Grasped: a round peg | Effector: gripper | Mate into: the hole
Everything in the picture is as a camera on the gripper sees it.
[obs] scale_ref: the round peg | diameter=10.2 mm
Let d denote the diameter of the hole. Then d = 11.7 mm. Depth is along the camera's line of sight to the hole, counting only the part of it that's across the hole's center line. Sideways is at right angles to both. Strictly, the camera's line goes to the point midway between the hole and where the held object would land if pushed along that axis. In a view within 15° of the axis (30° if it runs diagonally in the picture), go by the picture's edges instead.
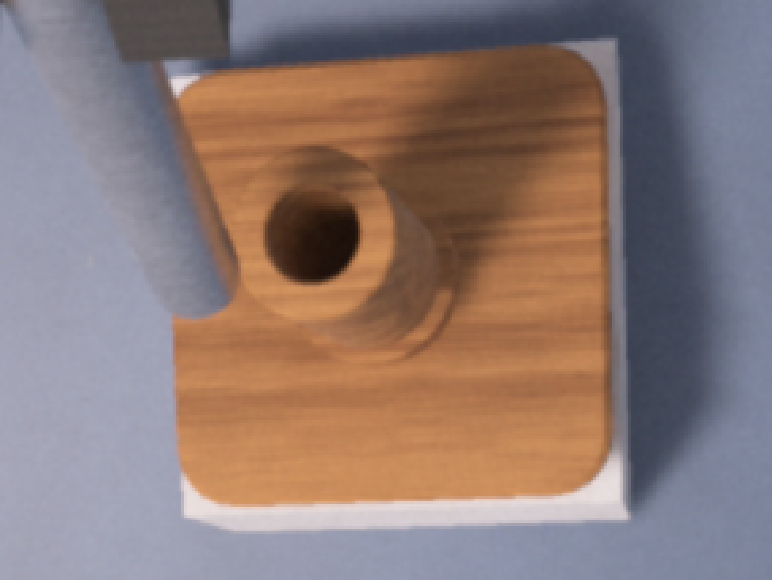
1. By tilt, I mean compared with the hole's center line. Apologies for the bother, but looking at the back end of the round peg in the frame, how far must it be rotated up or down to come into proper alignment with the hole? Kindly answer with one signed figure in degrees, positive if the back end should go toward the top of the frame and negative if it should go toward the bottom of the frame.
-16.0°

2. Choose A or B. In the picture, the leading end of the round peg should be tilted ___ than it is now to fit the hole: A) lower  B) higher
B

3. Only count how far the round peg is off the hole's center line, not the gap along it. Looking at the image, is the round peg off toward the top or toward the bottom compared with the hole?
It's off toward the bottom of the image.

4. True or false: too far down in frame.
True

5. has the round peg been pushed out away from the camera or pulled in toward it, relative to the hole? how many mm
pushed out away from the camera, 4 mm

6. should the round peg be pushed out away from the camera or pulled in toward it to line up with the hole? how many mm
pulled in toward the camera, 4 mm
